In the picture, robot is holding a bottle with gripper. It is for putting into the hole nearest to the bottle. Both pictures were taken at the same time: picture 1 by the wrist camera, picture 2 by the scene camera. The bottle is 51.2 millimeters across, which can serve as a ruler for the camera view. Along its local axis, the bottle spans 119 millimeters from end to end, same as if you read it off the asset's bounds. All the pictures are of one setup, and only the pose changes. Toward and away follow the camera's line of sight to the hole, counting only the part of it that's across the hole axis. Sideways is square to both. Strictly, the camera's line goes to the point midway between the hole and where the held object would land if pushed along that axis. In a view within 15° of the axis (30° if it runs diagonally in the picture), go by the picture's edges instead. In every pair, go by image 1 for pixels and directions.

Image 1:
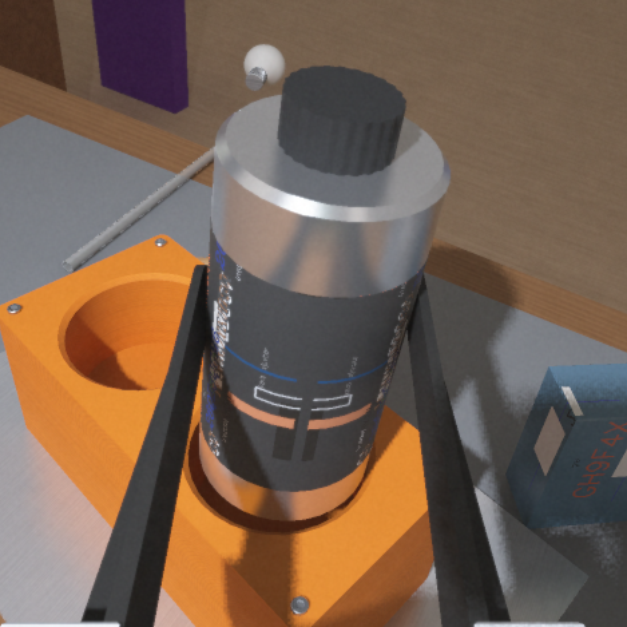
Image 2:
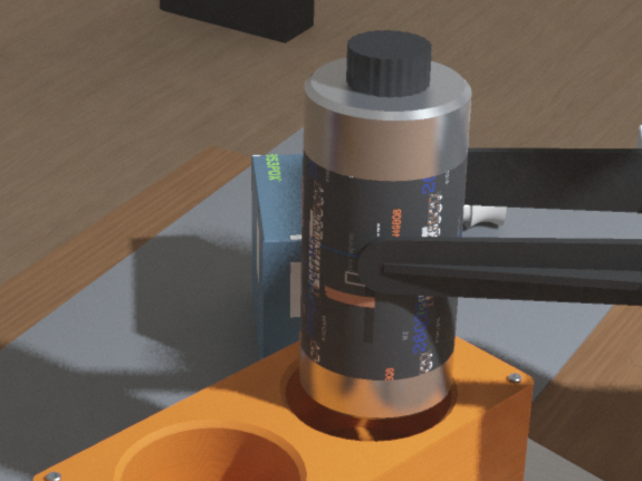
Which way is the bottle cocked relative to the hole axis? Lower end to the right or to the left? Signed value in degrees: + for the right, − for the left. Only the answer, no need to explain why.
-3

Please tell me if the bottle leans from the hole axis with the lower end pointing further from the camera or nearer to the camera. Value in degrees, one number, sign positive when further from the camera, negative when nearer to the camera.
0

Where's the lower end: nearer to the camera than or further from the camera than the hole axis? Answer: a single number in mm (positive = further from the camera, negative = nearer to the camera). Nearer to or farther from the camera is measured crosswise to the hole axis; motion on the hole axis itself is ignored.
-2.2
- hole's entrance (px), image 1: (280, 446)
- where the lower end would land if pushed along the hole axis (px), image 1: (283, 452)

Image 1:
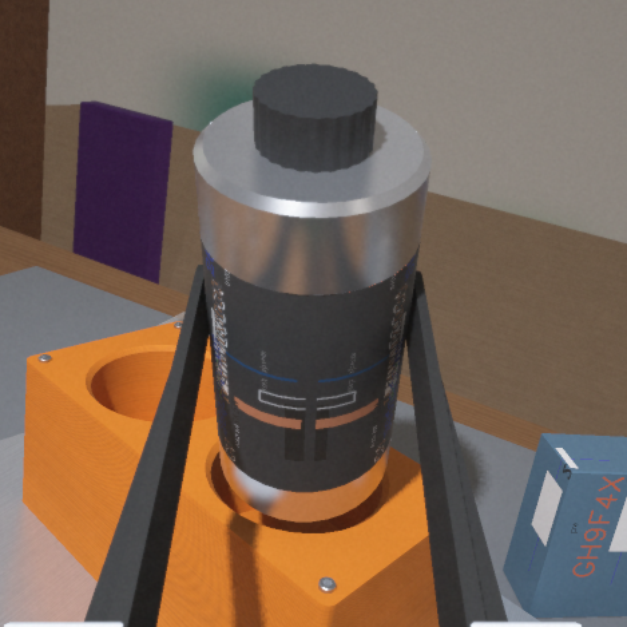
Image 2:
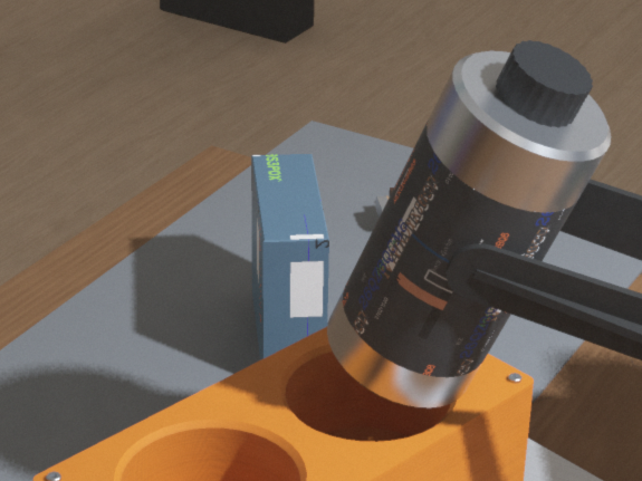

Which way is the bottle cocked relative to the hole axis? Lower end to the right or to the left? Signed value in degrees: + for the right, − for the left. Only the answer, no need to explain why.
5

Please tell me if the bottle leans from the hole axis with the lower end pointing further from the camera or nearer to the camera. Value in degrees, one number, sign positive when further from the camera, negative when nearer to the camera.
21

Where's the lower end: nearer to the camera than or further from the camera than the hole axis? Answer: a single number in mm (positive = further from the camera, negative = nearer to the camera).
-9.0
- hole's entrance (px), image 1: (298, 470)
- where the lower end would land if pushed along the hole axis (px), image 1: (298, 487)

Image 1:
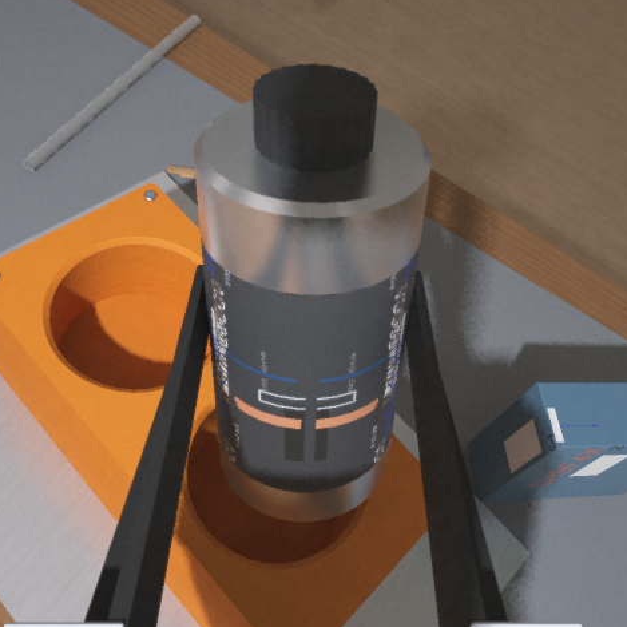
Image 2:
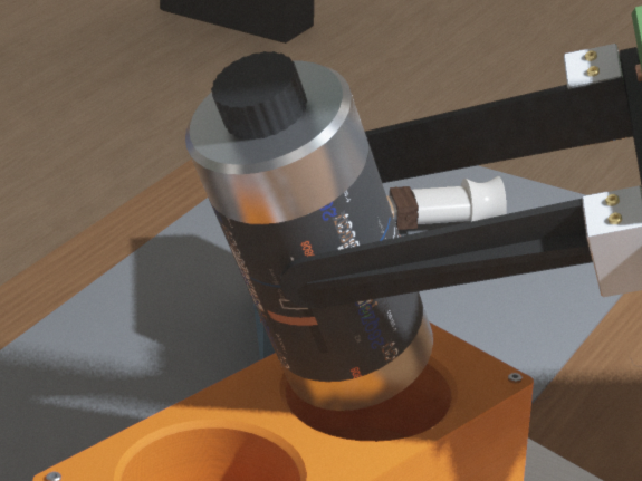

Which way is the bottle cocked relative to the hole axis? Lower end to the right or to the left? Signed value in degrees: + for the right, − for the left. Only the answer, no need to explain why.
18

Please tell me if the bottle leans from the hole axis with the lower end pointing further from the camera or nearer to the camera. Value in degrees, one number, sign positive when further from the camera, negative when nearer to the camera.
-10

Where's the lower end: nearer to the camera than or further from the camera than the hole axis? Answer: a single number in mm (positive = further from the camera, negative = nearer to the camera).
5.7
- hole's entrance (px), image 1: (278, 466)
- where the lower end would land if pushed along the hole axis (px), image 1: (298, 459)

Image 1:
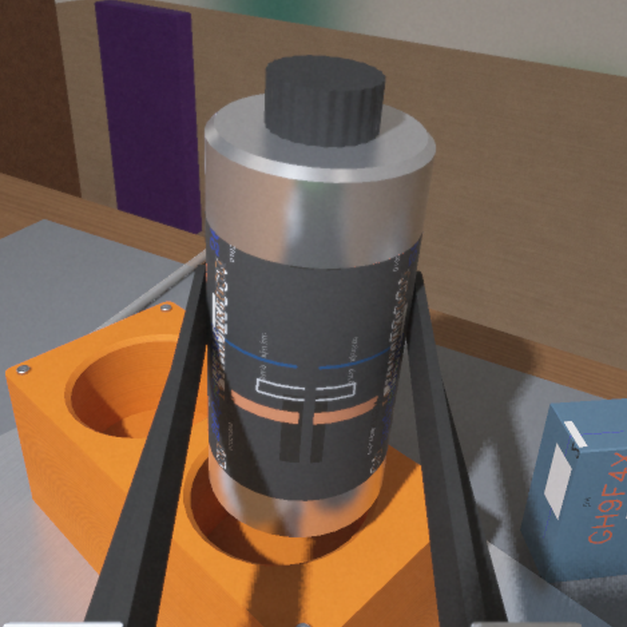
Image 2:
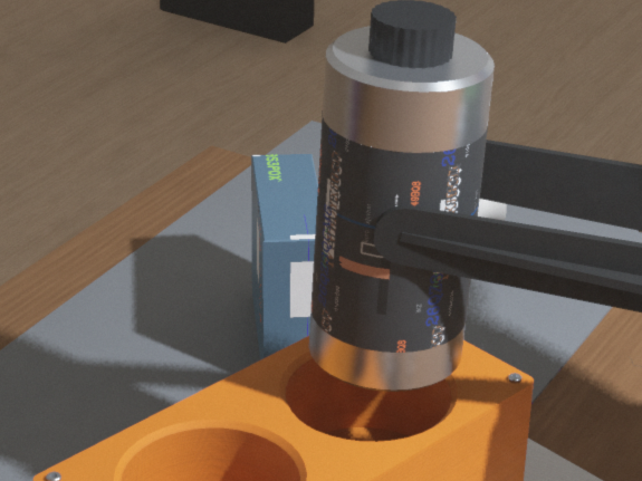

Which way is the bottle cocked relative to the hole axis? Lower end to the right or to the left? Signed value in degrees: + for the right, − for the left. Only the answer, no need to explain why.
-2

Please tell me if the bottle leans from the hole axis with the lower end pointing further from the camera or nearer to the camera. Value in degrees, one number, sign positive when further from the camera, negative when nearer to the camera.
2

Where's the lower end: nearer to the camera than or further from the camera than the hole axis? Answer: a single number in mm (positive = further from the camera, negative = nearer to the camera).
-5.2
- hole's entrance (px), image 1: (282, 483)
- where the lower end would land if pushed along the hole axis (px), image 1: (296, 496)

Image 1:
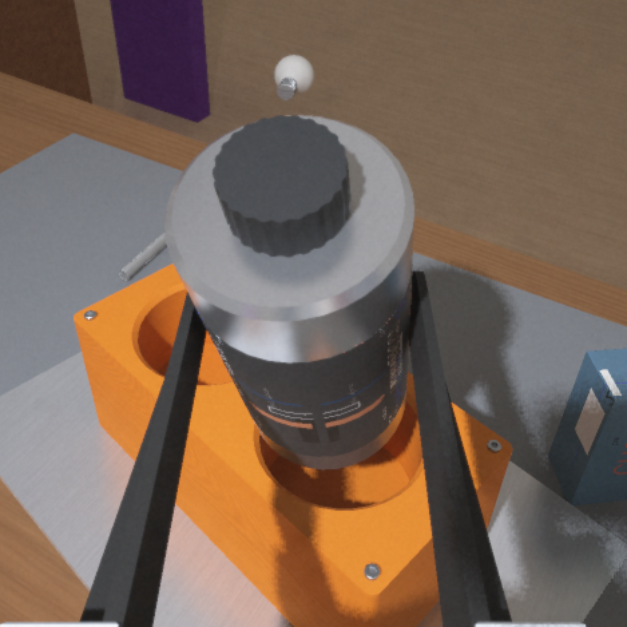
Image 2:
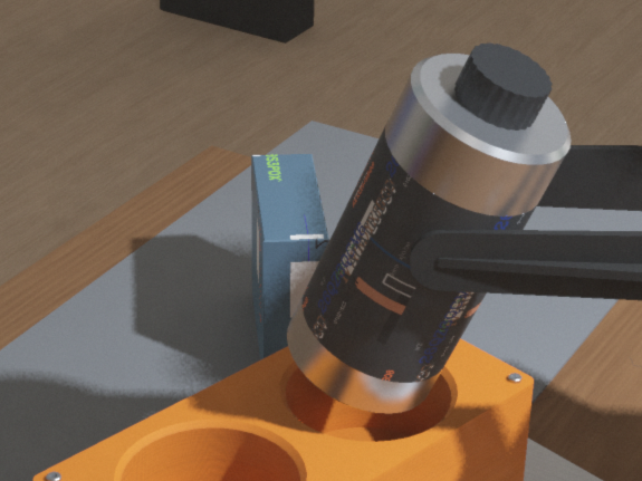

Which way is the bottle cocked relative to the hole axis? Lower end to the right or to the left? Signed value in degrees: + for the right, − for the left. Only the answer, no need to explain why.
5

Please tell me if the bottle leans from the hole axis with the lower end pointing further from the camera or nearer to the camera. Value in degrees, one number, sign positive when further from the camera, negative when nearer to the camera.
21

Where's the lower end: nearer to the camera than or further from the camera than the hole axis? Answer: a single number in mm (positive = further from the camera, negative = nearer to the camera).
3.7
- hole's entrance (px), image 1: (342, 431)
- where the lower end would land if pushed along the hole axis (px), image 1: (326, 421)

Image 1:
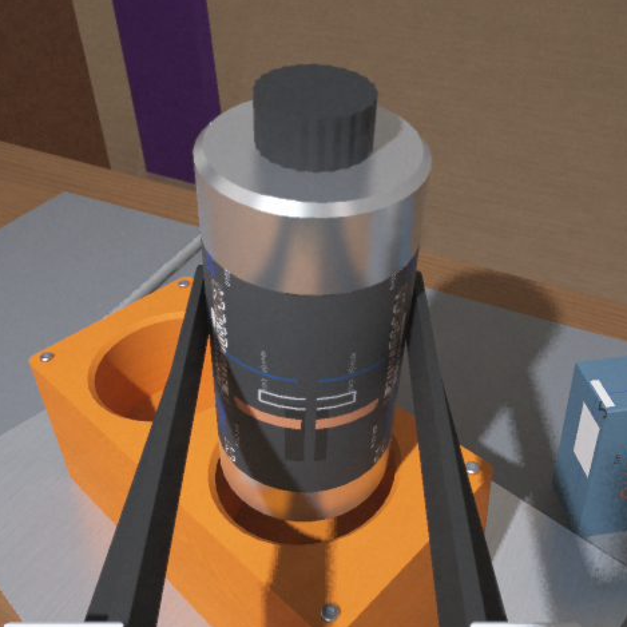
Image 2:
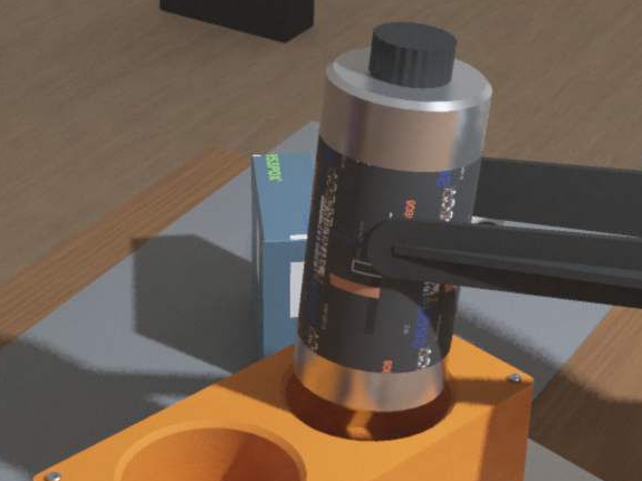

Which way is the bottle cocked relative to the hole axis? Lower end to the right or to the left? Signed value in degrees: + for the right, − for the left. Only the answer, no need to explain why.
-4

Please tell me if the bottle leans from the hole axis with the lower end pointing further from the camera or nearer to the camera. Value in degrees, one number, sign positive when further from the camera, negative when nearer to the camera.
5

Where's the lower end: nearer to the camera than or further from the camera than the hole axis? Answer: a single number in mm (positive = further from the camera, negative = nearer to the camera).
0.2
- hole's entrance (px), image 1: (305, 461)
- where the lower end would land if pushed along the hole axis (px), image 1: (305, 460)
